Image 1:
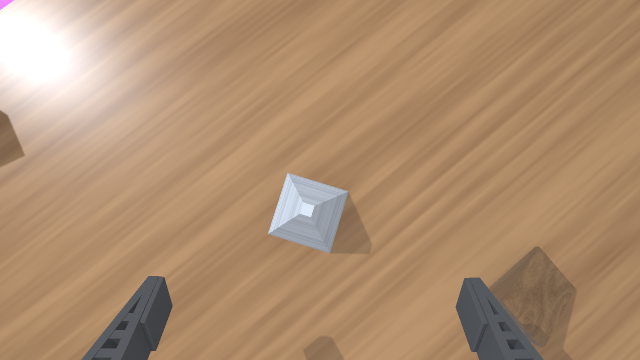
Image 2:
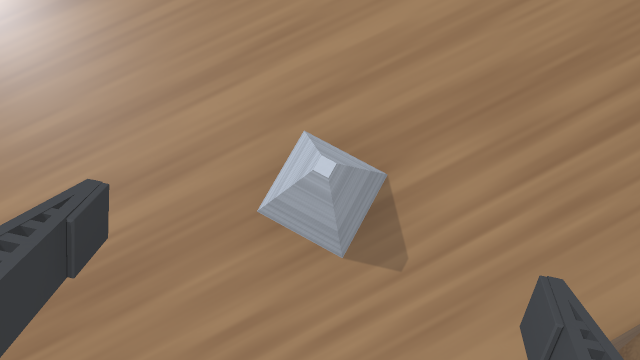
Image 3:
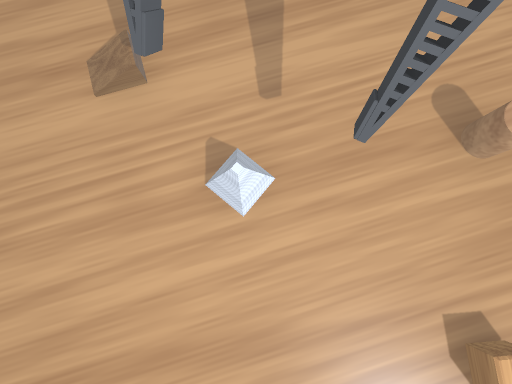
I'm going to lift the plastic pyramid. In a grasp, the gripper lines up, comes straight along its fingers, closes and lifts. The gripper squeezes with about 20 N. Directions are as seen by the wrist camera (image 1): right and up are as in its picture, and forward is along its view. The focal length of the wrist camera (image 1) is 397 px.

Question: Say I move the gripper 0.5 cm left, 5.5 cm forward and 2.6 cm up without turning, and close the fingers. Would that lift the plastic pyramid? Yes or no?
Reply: Yes

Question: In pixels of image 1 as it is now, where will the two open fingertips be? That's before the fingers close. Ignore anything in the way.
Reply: (201, 207) and (410, 209)

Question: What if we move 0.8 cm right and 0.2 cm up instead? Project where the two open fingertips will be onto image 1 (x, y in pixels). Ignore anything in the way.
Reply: (192, 284) and (482, 285)

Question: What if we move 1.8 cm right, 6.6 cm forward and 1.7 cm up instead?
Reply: (251, 222) and (449, 223)
